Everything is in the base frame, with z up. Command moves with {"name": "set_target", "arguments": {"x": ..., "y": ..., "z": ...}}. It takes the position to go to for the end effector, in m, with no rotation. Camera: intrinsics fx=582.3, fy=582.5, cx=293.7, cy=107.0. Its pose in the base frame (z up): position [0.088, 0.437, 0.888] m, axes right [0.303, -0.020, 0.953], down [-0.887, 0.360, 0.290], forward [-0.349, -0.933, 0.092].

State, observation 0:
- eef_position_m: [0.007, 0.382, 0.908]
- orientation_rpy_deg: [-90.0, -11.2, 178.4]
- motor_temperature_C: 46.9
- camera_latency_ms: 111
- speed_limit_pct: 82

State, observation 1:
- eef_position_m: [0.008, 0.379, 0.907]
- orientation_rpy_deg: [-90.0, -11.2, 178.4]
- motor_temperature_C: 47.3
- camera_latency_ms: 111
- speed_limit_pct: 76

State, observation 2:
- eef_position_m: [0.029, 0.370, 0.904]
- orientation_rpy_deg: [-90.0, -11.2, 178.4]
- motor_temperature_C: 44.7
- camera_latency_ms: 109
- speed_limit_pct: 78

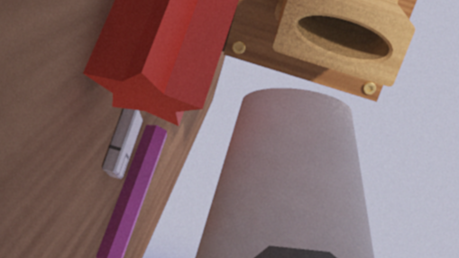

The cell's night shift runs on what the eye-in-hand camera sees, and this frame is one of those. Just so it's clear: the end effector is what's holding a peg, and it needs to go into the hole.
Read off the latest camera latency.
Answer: 109 ms

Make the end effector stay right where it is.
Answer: {"name": "set_target", "arguments": {"x": 0.029, "y": 0.370, "z": 0.904}}

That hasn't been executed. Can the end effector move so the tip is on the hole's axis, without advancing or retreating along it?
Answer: {"name": "set_target", "arguments": {"x": 0.044, "y": 0.370, "z": 0.914}}
